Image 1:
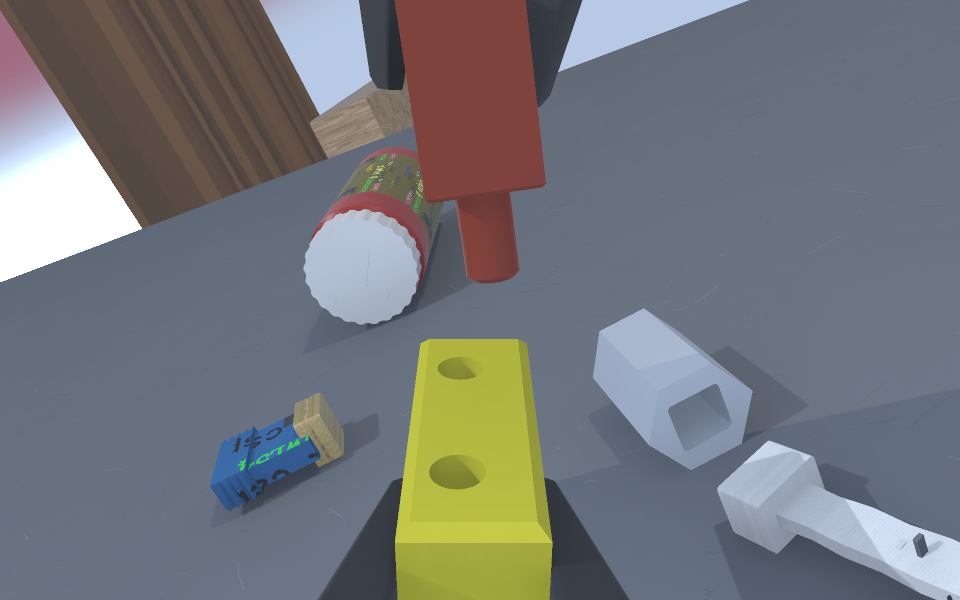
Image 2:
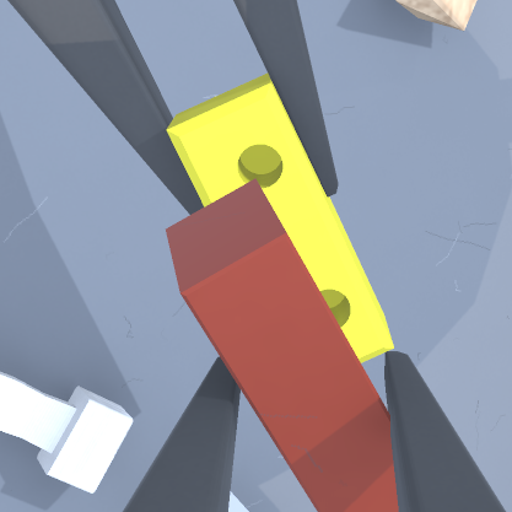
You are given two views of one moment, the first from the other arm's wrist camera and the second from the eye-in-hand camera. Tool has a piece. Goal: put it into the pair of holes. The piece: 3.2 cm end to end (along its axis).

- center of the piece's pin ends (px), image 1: (486, 251)
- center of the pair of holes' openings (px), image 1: (459, 414)
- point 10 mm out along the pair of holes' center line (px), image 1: (458, 354)
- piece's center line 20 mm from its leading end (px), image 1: (466, 98)
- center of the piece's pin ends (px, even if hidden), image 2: (274, 303)
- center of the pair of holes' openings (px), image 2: (295, 239)
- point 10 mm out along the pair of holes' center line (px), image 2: (296, 257)
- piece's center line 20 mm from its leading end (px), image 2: (304, 368)
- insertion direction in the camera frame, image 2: [-0.08, -0.19, 0.98]
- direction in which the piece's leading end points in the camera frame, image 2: [-0.26, -0.25, 0.93]
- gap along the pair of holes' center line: 25.4 mm
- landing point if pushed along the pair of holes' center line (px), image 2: (275, 251)
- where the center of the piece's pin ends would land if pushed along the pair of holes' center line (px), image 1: (485, 412)
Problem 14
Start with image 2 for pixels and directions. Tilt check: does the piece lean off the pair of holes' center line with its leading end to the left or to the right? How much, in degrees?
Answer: left, 10 degrees
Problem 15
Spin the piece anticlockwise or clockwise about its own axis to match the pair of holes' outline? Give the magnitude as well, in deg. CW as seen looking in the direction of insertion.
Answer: clockwise, 3 degrees
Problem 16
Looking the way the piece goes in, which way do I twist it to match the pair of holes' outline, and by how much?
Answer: Clockwise, 3°
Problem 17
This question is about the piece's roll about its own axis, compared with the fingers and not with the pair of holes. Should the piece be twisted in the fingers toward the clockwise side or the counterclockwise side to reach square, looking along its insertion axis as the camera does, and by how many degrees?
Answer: the clockwise side, 27 degrees
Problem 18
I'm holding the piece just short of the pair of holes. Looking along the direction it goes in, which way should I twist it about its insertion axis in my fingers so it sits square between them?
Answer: Clockwise
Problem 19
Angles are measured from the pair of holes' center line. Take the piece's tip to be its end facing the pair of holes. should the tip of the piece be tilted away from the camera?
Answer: yes
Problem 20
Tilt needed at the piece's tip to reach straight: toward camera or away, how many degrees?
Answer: Away, 4°
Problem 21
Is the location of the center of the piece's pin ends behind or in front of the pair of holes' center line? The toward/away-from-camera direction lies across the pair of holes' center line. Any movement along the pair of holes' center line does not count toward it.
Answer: behind
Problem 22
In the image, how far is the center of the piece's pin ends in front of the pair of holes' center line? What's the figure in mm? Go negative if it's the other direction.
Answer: -1.9
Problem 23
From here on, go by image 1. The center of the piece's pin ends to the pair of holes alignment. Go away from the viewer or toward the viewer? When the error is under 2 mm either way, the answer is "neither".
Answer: neither
